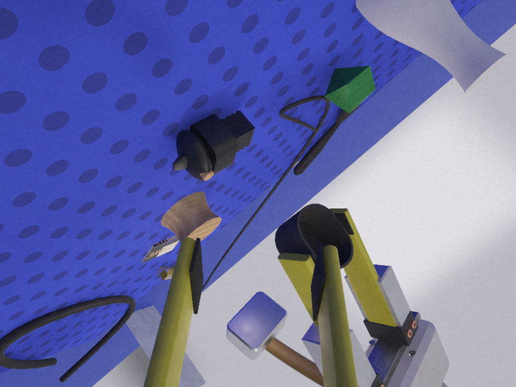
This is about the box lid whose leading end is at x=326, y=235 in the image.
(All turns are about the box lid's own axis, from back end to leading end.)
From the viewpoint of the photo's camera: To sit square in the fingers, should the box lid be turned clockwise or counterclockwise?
counterclockwise
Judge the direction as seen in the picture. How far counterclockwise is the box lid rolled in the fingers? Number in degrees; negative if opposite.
-13
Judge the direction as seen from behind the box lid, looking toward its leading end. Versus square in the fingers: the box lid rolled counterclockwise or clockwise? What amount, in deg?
counterclockwise, 13°
